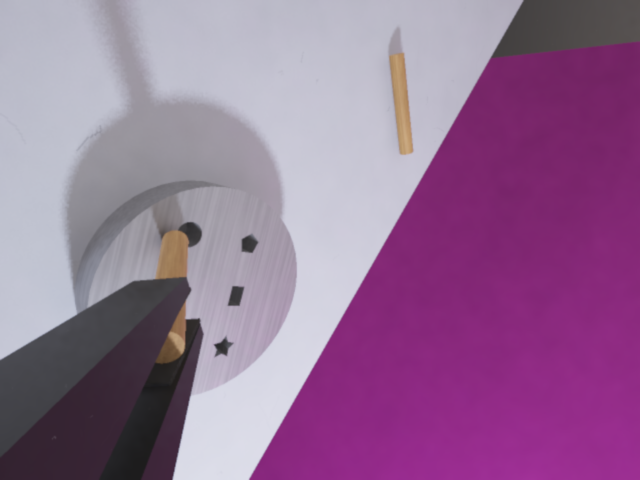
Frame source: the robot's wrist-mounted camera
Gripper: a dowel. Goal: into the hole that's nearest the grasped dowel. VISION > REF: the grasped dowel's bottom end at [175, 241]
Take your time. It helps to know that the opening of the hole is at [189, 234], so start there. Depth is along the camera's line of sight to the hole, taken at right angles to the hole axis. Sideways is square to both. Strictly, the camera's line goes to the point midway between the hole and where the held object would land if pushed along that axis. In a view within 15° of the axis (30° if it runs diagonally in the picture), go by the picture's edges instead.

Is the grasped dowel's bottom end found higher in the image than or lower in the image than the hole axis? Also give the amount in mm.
5.9 mm lower
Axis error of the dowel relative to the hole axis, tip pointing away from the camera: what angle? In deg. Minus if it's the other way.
16
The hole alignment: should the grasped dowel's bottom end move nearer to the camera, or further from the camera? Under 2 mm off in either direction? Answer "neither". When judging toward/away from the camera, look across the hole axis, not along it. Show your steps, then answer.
Tip at [175, 241], hole at [189, 234]
Gap along the axis ≈ 3.6 mm
Pushed straight in, it lands at [172, 239]
Its miss has a component of 12.1 px nearer to the camera
Scale that way ≈ 2.05 px/mm
Offset = 12.1 / 2.05 = 5.9 mm
Answer: further
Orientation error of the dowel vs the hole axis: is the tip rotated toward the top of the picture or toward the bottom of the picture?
up
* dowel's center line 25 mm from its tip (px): [172, 267]
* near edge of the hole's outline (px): [178, 228]
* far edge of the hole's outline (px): [200, 240]
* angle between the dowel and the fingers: 18°
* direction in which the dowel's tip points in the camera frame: [-0.29, -0.40, 0.87]
